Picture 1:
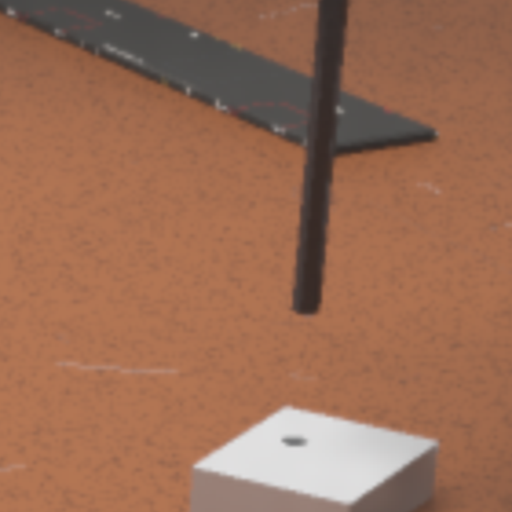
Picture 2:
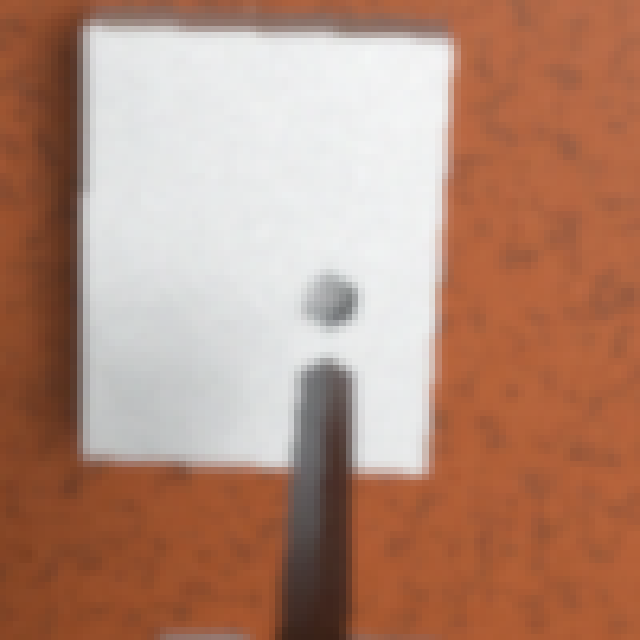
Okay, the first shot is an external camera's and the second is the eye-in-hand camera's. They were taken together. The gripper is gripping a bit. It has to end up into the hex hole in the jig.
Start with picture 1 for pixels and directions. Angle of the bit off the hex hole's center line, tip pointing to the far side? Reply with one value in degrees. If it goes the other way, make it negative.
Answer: 0.1
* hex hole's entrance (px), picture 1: (294, 441)
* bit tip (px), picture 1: (305, 312)
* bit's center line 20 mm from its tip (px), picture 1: (318, 168)
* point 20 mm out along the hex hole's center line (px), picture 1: (307, 301)
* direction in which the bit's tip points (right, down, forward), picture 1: [0.00, 0.91, 0.41]
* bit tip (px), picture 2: (326, 386)
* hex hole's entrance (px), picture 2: (329, 301)
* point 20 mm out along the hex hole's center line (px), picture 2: (324, 394)
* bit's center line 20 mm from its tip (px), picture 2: (320, 502)
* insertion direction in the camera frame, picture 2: [0.03, -0.43, 0.90]
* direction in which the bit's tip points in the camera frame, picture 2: [0.04, -0.42, 0.90]
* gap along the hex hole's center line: 18 mm
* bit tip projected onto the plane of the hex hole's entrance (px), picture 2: (331, 300)
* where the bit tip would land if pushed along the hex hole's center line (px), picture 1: (294, 441)
